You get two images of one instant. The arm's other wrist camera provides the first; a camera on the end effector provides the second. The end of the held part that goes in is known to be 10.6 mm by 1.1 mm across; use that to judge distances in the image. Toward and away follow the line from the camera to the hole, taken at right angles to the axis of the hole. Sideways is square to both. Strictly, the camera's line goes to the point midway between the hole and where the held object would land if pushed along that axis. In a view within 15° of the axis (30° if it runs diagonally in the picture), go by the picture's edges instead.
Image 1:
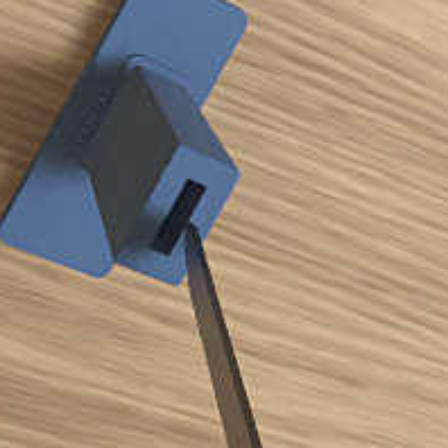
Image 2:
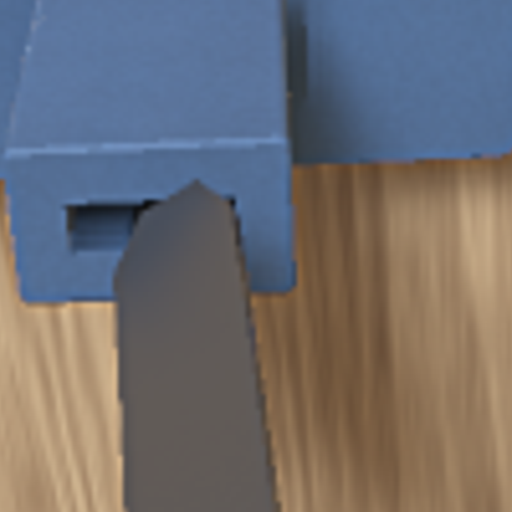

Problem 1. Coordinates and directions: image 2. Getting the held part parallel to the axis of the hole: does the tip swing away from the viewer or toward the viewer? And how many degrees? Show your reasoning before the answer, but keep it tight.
Tip at (171, 199)
30 mm back along its center line: (189, 390)
If it were straight, that would be at (160, 373)
The difference has a component of 15.2 px away from the viewer
At about 13.38 px/mm, that's 15.2 / 13.38 = 1.1 mm
Its rear end leans asin(1.1 / 30) = 2° that way, so its tip points toward the viewer
So: 2 degrees away
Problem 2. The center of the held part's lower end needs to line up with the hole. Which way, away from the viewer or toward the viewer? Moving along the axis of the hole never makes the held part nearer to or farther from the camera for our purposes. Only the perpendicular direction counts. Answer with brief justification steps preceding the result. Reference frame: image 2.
Image 2: tip at (171, 199), hole at (152, 224)
Image 1: tip at (186, 233), hole at (178, 217)
Let g be the gap along the axis, d the offset away from image 2's camera, and s the offset to the right in image 2
s ≈ 1.4 mm
In image 2 it looks -2.1 mm out along the axis: 0.39 g + 0.92 d - 0.01 s = -2.1
In image 1 it looks 3.0 mm out along the axis: 0.47 g - 0.76 d + 0.44 s = 3.0
Solving: g = 0.8 mm, d = -2.6 mm
So: away
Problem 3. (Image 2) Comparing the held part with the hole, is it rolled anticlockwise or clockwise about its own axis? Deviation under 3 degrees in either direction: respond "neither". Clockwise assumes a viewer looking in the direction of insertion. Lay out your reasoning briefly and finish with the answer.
Across its tip, its midline runs from (143, 215) to (198, 182)
Matched to the hole, that would run from (138, 201) to (203, 196)
So it's rolled about 29° anticlockwise
So: anticlockwise
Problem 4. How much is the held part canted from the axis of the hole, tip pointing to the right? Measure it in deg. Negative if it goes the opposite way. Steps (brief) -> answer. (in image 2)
Tip at (171, 199)
30 mm back along its center line: (189, 390)
If it were straight, that would be at (160, 373)
The difference has a component of 30.2 px to the right
At about 14.75 px/mm, that's 30.2 / 14.75 = 2.0 mm
Its rear end leans asin(2.0 / 30) = 4° that way, so its tip points to the left
So: -4
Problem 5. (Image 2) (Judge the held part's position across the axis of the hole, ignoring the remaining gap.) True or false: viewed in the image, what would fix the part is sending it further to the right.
False
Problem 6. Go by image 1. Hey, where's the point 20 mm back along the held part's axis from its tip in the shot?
(204, 300)
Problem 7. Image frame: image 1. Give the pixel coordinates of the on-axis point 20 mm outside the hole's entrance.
(204, 277)
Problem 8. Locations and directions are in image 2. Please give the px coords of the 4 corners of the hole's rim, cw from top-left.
(64, 204), (235, 196), (238, 244), (69, 252)
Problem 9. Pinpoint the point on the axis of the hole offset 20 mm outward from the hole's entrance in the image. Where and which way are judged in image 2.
(143, 336)
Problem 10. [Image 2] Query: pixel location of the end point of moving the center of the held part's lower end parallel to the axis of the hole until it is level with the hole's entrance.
(171, 194)
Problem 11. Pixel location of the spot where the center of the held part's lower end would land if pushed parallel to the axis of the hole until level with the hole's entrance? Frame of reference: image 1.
(185, 231)
